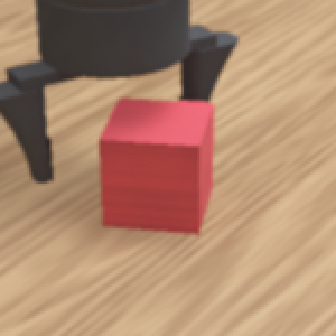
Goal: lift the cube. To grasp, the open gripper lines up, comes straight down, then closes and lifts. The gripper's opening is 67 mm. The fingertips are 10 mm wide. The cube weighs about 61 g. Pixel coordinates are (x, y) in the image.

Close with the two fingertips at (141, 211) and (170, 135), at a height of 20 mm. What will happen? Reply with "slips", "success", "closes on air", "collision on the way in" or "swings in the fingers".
success
